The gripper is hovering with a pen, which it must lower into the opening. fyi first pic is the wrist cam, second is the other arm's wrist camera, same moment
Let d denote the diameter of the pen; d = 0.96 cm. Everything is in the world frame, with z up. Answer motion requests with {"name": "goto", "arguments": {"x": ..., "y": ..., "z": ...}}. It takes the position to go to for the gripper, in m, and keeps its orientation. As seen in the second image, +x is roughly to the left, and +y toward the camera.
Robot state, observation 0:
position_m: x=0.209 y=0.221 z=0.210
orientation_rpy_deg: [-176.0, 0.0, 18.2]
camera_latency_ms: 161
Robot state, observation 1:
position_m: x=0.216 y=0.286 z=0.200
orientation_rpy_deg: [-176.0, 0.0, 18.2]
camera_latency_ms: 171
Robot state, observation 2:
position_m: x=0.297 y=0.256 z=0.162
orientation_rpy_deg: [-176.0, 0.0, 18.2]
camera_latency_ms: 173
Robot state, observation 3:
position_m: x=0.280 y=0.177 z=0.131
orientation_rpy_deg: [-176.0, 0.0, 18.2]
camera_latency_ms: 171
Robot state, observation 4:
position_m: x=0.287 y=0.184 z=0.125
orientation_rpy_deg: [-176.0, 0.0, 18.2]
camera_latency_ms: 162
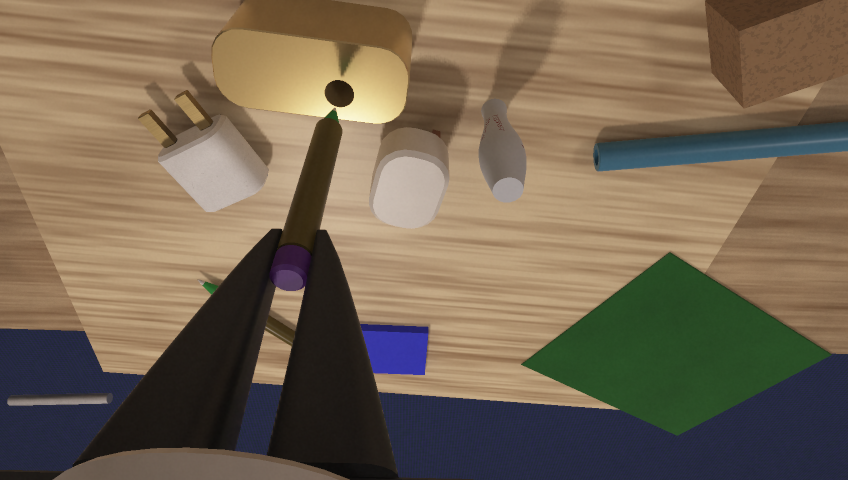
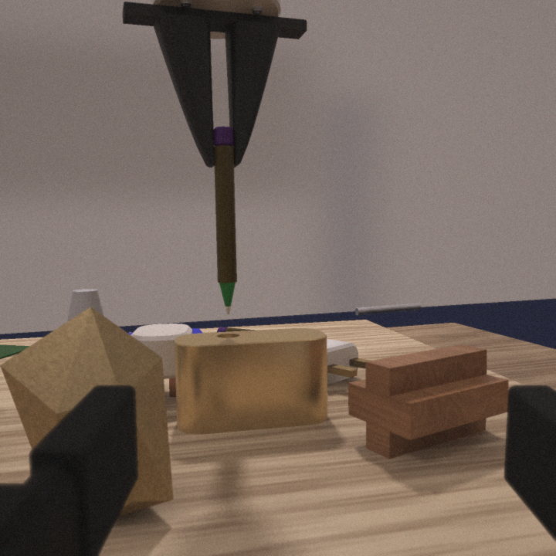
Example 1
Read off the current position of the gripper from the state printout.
x=0.287 y=0.184 z=0.125
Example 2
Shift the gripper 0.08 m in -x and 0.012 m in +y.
{"name": "goto", "arguments": {"x": 0.207, "y": 0.196, "z": 0.125}}
